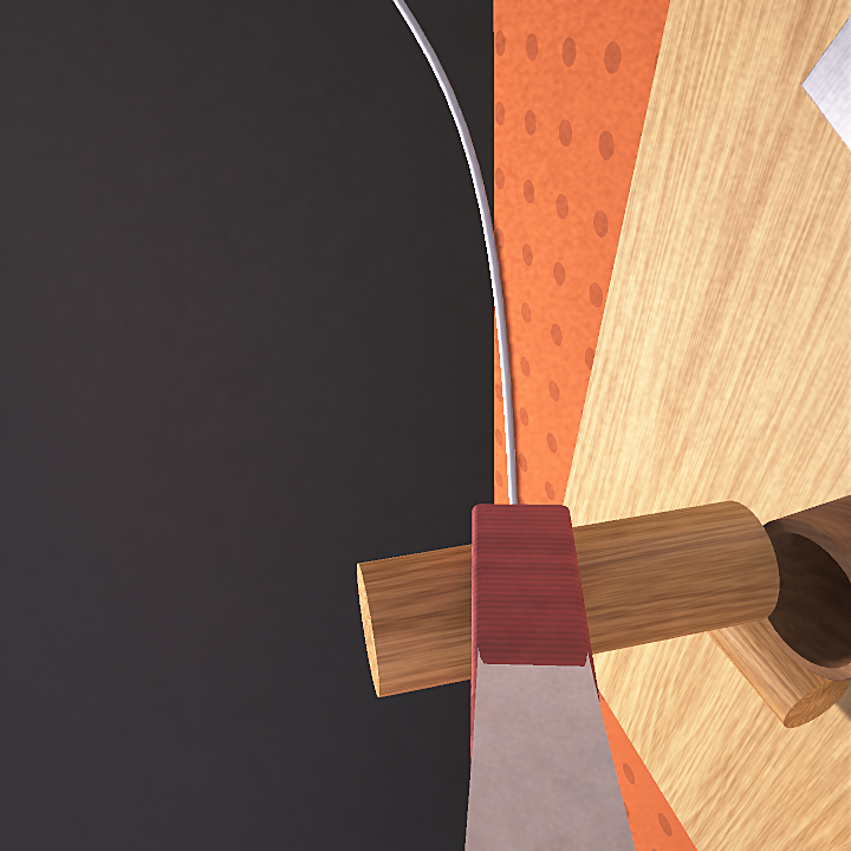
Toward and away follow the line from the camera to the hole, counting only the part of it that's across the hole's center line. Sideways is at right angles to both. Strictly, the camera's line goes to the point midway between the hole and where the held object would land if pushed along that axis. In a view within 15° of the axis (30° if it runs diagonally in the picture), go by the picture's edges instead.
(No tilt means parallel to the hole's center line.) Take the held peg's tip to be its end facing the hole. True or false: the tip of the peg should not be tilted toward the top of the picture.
False
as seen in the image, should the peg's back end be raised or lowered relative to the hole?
it should be lowered.
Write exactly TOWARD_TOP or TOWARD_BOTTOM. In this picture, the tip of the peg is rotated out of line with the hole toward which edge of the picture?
TOWARD_BOTTOM
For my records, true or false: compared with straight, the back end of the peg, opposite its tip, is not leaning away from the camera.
False
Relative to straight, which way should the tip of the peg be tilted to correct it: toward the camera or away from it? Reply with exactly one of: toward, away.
away
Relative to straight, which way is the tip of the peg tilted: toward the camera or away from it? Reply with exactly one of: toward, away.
toward
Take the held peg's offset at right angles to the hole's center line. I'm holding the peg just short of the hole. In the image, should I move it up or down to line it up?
down
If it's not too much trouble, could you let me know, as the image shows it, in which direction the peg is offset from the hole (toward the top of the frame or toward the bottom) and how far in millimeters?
Toward the top of the frame, 10.1 mm
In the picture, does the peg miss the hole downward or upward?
It misses upward in the picture.
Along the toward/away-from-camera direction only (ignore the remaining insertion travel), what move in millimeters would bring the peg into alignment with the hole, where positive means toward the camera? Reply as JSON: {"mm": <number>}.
{"mm": 7.6}
